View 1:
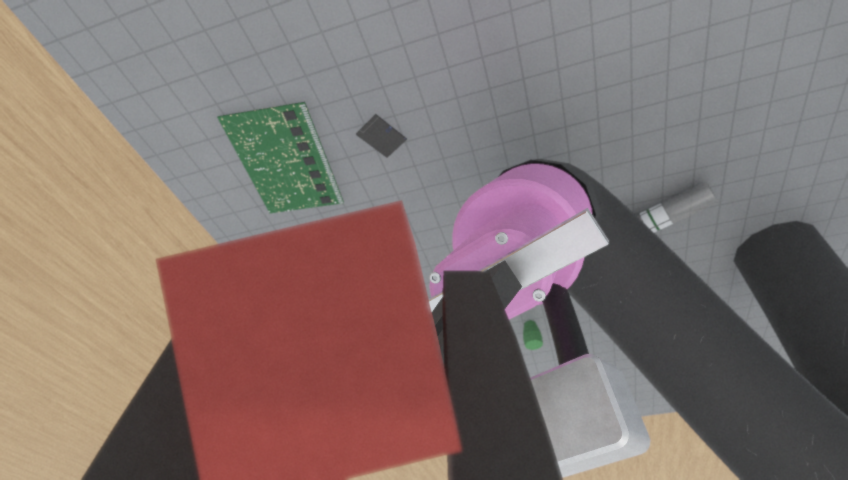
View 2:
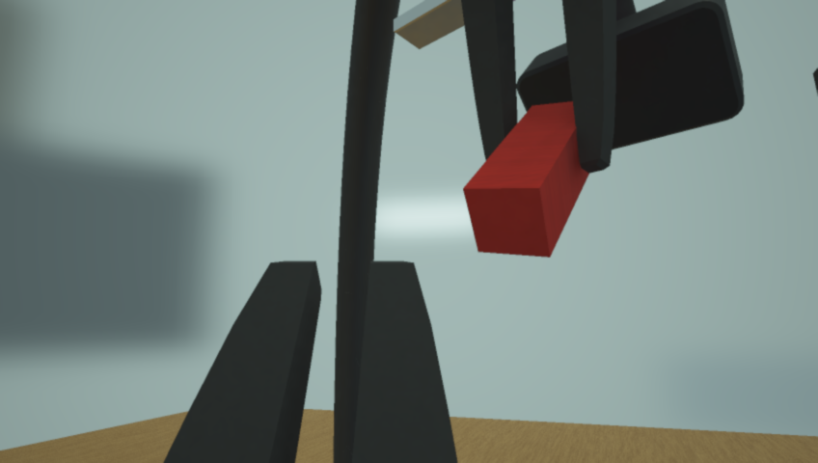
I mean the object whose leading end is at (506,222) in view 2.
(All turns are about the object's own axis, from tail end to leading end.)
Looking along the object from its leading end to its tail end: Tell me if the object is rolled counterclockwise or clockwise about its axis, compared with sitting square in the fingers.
clockwise
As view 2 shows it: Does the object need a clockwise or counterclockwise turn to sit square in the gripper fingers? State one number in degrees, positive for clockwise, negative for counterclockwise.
-13
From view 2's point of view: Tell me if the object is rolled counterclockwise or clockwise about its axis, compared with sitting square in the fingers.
clockwise
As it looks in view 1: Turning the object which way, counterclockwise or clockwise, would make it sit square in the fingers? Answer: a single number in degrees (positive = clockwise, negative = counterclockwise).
13
